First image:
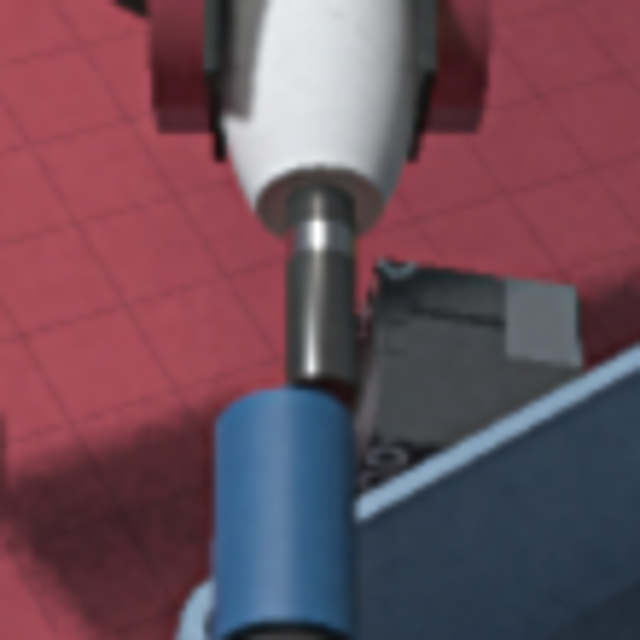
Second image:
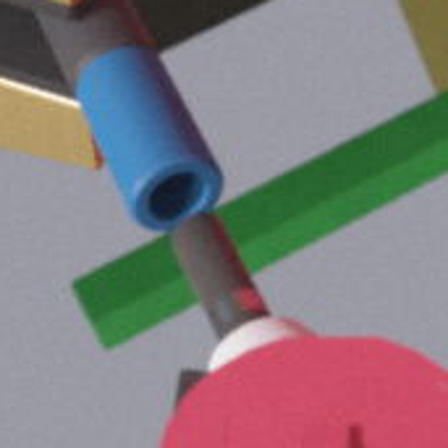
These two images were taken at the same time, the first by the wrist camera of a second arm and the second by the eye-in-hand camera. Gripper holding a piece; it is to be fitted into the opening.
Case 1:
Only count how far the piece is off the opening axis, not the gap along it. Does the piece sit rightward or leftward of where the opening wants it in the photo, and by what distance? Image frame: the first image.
Rightward, 2.1 mm
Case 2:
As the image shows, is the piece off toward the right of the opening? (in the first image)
Yes
